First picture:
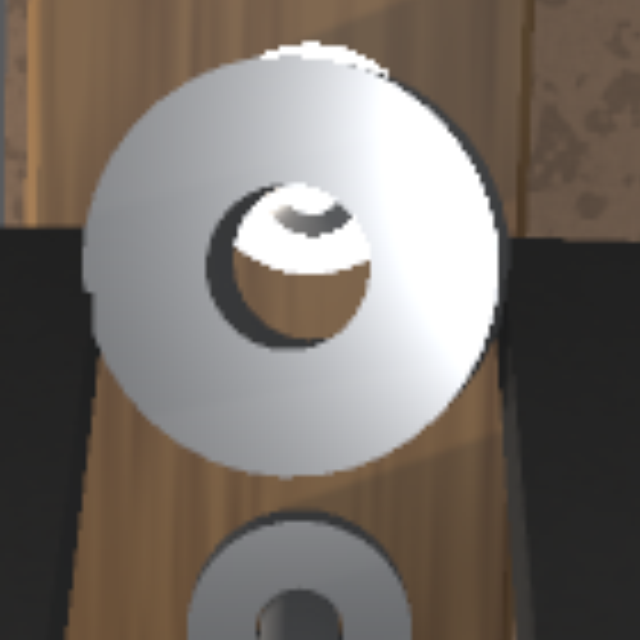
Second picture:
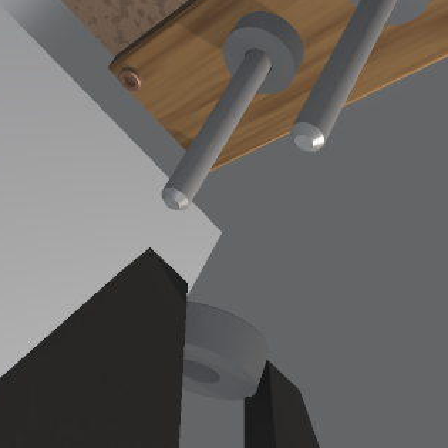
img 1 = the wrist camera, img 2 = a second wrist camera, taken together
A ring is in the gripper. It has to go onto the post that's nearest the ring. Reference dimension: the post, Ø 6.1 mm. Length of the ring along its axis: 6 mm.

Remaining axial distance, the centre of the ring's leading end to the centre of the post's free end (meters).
0.041 m
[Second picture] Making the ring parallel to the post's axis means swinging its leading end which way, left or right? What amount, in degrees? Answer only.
Right, 7.5°
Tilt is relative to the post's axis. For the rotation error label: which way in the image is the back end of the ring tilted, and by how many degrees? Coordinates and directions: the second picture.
Right, 7.5°
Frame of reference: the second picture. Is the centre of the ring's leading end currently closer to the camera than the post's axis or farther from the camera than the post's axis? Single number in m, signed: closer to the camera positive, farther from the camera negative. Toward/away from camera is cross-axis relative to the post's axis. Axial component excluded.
0.001
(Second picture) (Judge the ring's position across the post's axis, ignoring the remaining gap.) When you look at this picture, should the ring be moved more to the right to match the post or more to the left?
left
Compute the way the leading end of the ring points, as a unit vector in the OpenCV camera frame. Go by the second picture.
[0.30, -0.87, 0.38]
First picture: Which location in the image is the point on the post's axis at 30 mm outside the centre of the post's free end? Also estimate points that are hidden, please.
x=314, y=214
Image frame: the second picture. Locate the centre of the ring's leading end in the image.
x=210, y=332
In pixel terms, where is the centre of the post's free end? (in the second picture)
x=303, y=142
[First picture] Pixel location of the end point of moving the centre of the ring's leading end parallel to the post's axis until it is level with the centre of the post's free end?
x=309, y=210
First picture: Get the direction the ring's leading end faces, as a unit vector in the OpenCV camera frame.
[0.17, -0.08, 0.98]
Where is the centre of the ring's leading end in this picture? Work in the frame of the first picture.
x=311, y=260
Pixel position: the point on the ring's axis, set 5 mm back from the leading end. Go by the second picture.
x=199, y=363
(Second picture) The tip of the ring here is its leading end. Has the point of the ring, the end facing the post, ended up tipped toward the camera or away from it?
Toward the camera
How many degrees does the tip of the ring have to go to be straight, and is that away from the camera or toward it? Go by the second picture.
5.7°, away from the camera
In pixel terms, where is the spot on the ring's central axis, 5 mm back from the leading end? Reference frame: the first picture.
x=292, y=266
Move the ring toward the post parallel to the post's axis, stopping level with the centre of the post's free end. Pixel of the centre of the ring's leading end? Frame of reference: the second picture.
x=310, y=140
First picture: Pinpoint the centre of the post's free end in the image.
x=312, y=186
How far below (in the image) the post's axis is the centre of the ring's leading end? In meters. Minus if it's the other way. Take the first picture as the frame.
0.001
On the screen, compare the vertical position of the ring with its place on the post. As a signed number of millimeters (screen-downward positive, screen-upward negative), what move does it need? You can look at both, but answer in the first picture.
-1 mm
